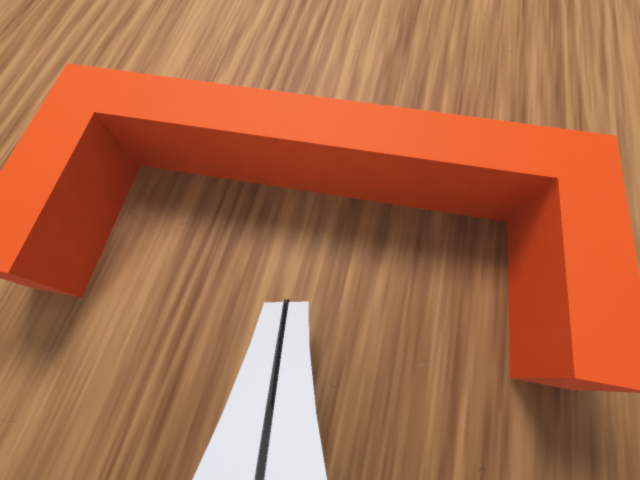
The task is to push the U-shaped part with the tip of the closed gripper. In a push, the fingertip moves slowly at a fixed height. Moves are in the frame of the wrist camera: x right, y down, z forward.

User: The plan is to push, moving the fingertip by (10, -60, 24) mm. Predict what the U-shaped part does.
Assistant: It slides along with almost no turn.
